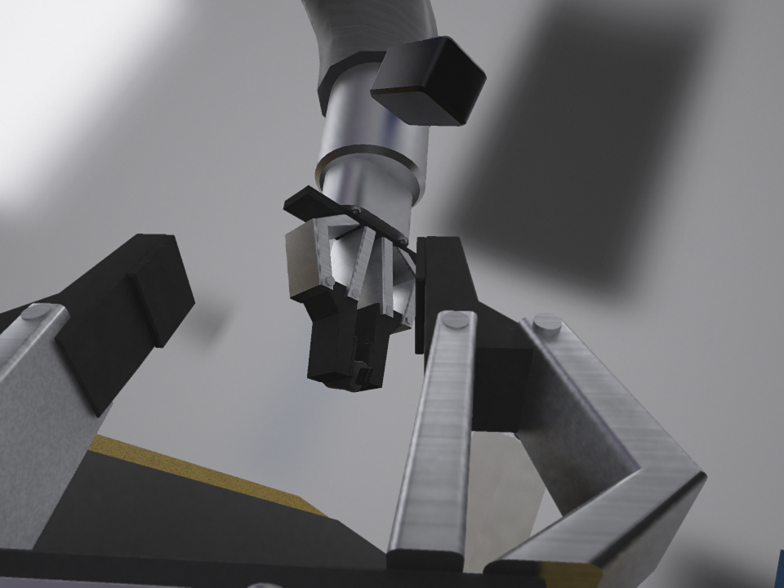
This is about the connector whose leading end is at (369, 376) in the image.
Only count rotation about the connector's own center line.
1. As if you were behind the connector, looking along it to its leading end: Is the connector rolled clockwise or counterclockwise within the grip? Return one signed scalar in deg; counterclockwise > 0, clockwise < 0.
+10
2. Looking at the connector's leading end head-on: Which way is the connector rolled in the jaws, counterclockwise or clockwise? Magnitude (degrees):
clockwise, 10°
